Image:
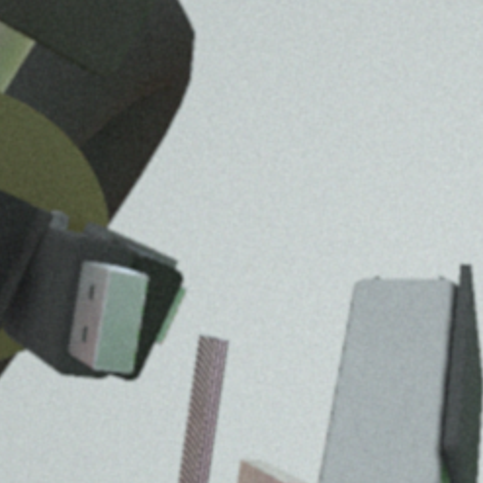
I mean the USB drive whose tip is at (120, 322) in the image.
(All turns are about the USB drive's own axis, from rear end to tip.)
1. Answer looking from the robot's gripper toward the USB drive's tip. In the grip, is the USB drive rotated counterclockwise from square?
No
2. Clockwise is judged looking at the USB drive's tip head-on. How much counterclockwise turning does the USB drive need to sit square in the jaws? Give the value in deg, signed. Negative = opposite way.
-14
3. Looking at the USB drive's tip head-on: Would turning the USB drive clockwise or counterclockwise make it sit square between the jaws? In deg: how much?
Clockwise, 14 degrees
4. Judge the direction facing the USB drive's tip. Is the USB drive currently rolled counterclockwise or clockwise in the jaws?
Counterclockwise
